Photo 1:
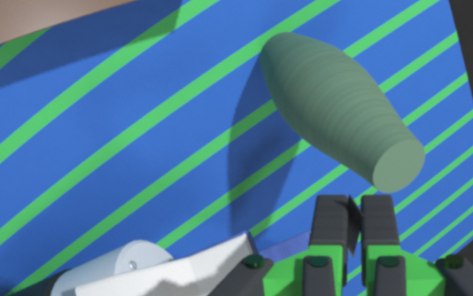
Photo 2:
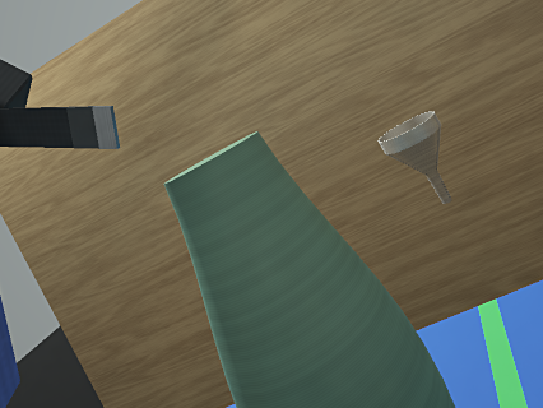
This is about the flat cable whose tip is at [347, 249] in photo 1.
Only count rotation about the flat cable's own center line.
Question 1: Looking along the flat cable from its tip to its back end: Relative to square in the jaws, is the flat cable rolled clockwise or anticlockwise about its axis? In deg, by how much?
31.6 degrees clockwise
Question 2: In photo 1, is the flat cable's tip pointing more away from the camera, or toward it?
away
